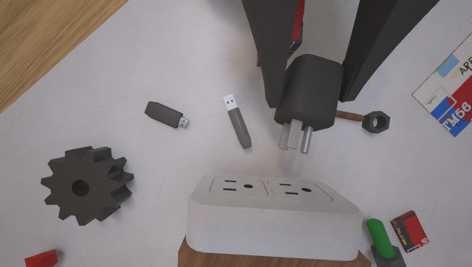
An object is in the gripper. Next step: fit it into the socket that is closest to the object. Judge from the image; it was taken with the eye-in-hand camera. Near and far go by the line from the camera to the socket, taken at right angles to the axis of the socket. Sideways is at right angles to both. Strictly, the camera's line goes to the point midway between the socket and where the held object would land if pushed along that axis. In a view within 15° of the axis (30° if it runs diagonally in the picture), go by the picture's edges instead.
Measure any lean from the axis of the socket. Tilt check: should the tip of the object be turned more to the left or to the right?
right

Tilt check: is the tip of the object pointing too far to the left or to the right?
left

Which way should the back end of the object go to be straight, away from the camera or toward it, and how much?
Toward the camera, 16 degrees.

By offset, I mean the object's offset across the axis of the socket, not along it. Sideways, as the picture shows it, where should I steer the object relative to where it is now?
Further right

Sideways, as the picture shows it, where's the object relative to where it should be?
Too far left

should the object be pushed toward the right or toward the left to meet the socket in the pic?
toward the right
